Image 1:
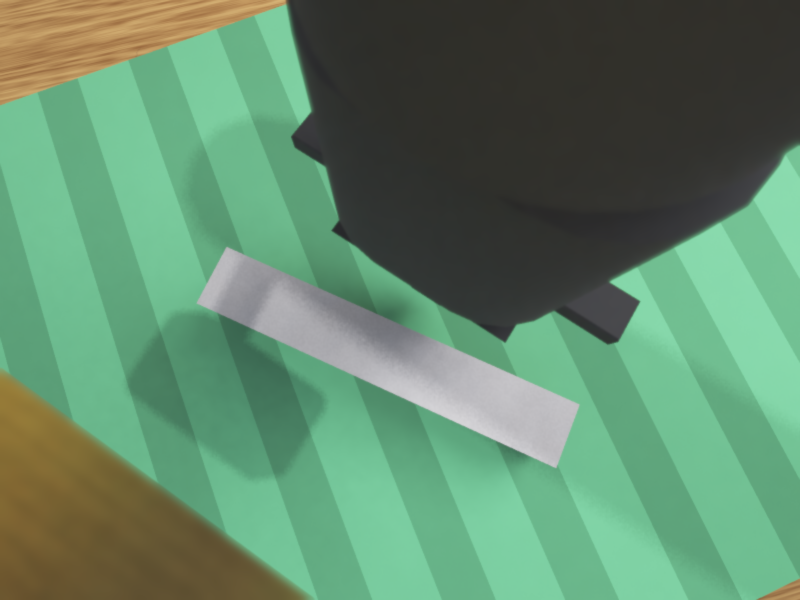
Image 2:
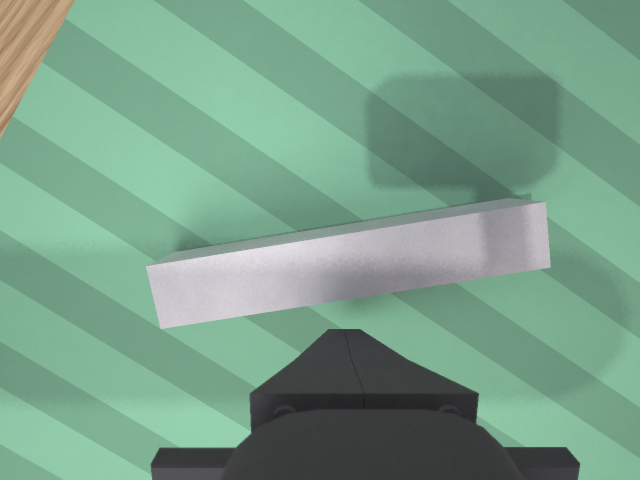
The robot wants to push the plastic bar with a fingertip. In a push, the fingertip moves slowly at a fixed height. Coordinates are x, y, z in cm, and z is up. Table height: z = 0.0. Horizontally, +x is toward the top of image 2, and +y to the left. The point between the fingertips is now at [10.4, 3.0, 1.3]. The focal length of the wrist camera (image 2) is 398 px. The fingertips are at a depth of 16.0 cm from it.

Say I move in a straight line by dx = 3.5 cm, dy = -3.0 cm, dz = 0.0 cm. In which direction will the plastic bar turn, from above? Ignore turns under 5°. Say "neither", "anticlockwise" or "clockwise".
anticlockwise
